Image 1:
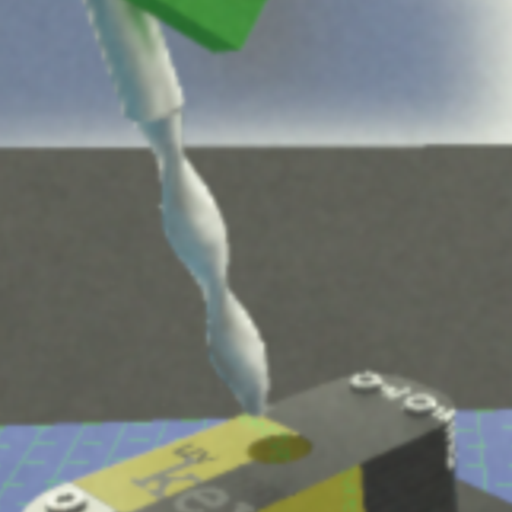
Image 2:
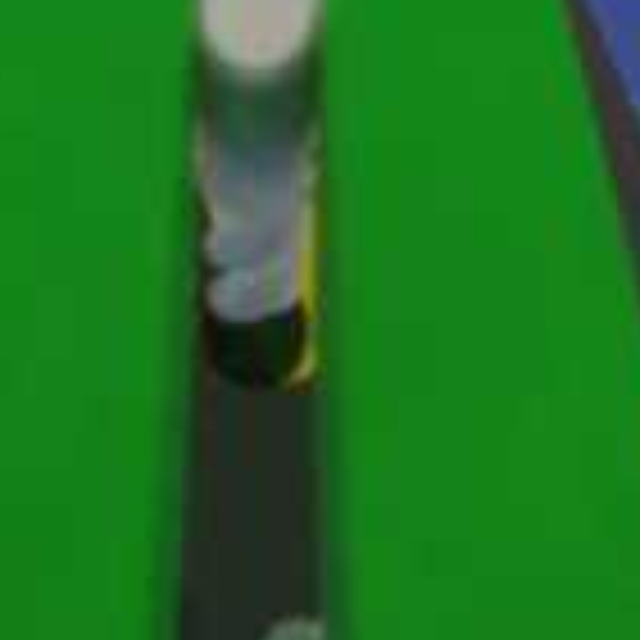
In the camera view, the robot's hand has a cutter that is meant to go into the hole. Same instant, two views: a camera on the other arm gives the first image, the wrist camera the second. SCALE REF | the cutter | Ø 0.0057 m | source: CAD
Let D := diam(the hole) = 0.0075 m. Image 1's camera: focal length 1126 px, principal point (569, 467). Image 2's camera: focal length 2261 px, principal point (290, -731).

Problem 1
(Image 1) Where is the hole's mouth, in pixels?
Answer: (280, 448)
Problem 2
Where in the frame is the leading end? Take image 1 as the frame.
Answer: (254, 406)
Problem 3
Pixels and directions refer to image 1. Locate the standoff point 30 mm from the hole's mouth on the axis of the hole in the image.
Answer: (250, 188)
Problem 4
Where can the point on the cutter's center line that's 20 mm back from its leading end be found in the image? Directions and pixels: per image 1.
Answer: (197, 238)
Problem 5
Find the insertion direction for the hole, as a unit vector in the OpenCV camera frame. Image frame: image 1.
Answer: [-0.02, 0.88, 0.48]
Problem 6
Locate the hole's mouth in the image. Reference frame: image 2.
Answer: (253, 331)
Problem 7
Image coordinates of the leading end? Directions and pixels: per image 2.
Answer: (253, 293)
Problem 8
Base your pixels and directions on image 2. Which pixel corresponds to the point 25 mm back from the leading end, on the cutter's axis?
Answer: (254, 202)
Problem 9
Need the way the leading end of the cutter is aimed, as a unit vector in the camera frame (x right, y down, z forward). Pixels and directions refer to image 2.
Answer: [-0.02, 0.57, 0.82]
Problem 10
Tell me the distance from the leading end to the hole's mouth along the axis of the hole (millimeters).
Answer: 5.8
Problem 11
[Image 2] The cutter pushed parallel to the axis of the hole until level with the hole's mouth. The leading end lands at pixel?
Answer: (253, 293)
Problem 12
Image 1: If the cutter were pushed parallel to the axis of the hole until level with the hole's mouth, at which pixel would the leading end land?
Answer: (260, 452)
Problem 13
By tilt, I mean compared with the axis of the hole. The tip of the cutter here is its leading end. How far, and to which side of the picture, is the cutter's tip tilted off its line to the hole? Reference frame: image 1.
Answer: 10° to the right
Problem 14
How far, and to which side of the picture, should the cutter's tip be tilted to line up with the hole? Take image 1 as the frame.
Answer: 10° to the left
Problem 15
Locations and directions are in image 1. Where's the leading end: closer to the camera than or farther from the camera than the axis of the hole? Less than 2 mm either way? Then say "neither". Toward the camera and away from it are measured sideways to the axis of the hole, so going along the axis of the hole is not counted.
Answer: neither
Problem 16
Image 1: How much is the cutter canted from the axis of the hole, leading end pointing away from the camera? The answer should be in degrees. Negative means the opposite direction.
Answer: 2
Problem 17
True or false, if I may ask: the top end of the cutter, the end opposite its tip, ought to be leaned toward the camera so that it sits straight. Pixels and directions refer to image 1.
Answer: False
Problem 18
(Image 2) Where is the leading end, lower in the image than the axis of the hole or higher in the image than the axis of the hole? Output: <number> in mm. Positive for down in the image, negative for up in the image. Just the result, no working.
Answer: -2.3
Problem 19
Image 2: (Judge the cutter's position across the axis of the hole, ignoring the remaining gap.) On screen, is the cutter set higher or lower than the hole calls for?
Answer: higher
